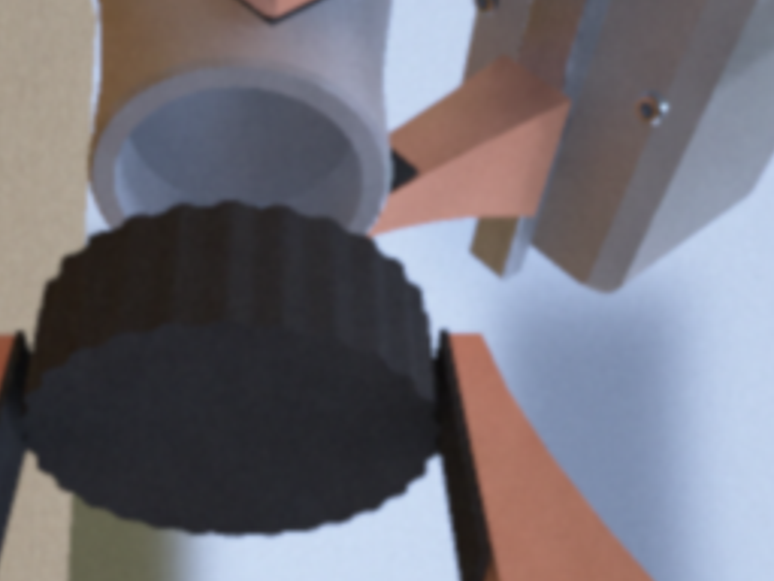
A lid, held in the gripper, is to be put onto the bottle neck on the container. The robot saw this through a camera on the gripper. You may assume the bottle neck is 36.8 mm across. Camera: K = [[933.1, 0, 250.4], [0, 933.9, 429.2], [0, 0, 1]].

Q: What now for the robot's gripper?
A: It's lined up and straight, so push it straight on.
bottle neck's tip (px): [239, 190]
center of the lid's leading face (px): [234, 341]
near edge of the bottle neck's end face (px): [242, 66]
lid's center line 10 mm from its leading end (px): [231, 418]
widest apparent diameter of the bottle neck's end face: 292 px
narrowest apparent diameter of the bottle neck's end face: 217 px
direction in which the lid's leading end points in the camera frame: [0.02, -0.85, 0.52]
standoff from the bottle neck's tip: 23 mm
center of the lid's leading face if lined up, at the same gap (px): [234, 339]
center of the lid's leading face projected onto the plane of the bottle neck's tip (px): [238, 192]
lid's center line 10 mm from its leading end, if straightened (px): [231, 418]
